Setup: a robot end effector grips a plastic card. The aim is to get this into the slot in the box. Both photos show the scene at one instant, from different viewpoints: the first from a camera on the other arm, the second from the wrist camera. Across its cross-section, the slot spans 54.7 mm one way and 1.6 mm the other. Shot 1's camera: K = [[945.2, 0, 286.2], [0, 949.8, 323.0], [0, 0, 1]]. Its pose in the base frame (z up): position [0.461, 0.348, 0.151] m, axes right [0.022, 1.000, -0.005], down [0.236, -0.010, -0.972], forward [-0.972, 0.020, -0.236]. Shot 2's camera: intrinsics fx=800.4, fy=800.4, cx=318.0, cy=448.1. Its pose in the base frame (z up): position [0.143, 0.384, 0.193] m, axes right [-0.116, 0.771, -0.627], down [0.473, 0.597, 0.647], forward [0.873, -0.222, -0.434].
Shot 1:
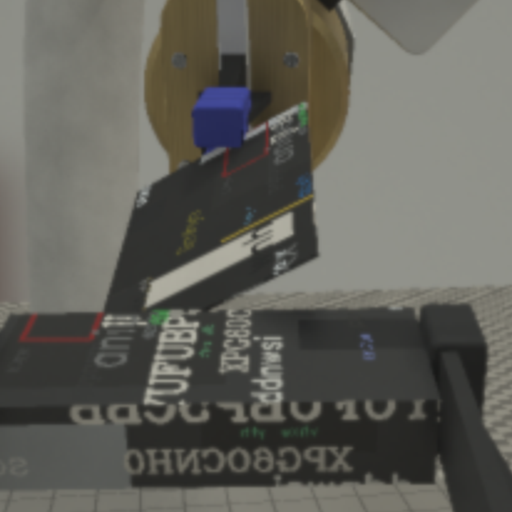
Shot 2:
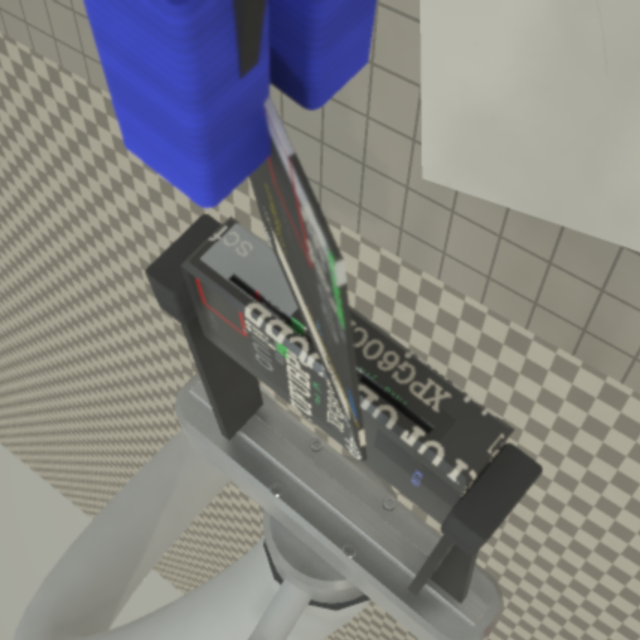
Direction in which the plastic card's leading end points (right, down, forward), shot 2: [0.08, 0.23, 0.97]
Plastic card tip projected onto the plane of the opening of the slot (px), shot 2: [314, 349]
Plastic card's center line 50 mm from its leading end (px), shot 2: [283, 217]
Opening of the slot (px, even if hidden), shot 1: [208, 329]
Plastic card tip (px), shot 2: [314, 341]

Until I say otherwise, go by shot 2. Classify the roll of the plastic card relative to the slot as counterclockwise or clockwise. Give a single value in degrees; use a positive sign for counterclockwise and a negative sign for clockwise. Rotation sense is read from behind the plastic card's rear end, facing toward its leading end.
-28

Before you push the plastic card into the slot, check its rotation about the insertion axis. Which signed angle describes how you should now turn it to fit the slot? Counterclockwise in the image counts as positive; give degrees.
+28°

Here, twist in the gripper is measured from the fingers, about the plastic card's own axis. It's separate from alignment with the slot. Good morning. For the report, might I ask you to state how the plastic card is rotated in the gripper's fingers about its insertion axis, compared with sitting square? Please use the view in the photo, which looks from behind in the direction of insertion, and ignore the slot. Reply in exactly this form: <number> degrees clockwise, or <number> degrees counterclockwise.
28 degrees clockwise

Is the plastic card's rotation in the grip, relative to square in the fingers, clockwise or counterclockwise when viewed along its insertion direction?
Clockwise

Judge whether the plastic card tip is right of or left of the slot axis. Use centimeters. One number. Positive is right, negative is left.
-0.26

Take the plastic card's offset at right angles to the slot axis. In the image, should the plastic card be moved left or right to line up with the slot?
Right
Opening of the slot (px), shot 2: [327, 350]

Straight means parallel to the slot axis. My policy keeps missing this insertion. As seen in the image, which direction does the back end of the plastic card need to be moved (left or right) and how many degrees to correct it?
Right, 4 degrees

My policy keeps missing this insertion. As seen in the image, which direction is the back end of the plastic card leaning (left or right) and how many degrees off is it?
Left, 4 degrees
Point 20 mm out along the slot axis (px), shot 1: [215, 287]
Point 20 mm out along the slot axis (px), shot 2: [327, 304]
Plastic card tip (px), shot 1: [198, 313]

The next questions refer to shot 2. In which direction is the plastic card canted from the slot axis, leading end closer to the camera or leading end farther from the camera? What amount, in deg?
Farther, 5°

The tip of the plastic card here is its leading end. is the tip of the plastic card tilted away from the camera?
yes
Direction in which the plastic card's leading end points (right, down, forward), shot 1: [0.01, 0.54, -0.84]
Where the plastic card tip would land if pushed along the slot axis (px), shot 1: [197, 322]
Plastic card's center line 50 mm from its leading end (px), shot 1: [213, 204]
